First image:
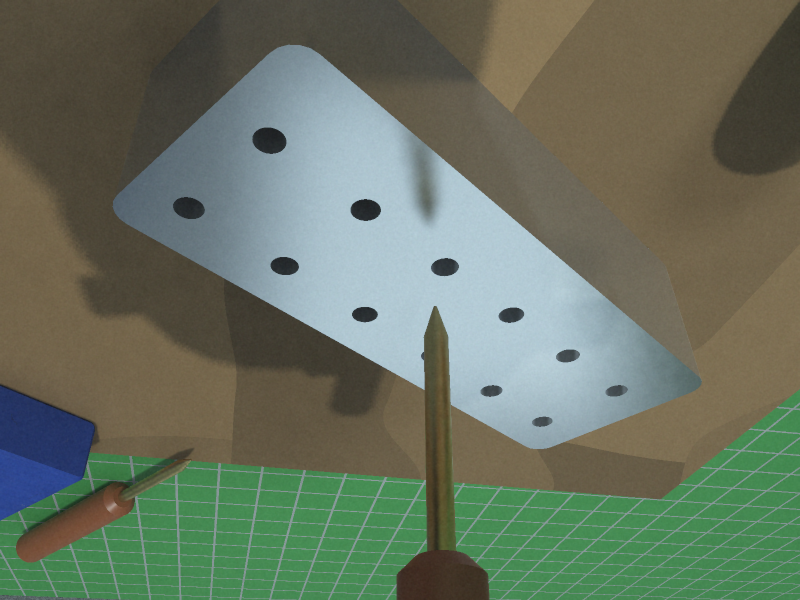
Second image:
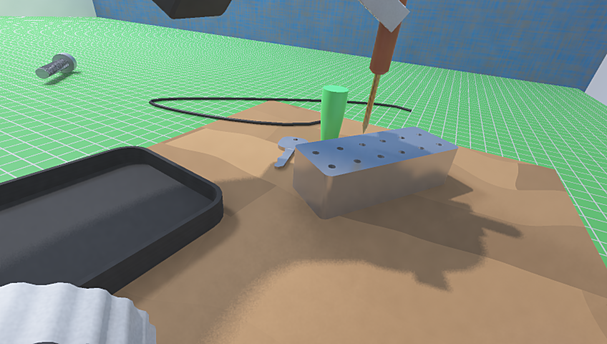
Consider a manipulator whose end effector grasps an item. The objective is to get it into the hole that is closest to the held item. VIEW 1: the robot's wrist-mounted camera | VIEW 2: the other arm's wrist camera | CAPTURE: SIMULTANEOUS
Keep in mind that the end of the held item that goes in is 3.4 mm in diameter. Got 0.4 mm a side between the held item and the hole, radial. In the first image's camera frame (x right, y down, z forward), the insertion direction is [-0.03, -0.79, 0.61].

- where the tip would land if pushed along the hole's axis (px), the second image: (360, 145)
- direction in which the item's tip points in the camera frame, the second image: [-0.11, 0.83, 0.54]
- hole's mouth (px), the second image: (362, 144)
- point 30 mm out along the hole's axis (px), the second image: (372, 96)
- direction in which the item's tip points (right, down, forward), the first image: [0.01, -0.81, 0.58]
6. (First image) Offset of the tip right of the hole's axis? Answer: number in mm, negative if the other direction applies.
-2
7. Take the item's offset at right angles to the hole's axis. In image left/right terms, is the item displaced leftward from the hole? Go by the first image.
Yes
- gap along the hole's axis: 8 mm
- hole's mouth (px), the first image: (444, 267)
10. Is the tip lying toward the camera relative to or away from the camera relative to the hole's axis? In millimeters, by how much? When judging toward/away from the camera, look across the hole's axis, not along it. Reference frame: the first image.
toward, 1 mm
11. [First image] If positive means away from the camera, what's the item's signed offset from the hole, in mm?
-1 mm
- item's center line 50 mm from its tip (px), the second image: (385, 42)
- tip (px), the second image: (363, 133)
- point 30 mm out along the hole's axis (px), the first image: (459, 451)
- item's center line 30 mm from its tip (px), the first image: (440, 514)
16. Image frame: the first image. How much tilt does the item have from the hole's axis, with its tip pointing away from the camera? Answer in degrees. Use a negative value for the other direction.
-2
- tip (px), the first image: (435, 306)
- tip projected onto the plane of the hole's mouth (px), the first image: (432, 263)
